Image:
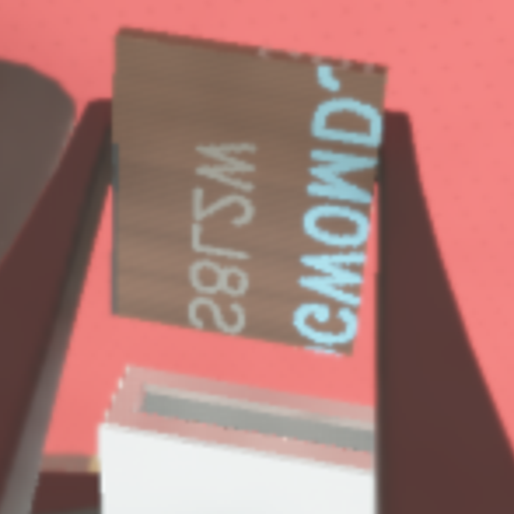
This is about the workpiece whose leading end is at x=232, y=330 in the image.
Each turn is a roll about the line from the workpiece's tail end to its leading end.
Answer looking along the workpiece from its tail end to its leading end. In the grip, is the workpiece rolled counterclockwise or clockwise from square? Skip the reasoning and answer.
clockwise
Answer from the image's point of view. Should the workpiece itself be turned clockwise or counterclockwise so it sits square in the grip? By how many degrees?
6.2 deg counterclockwise
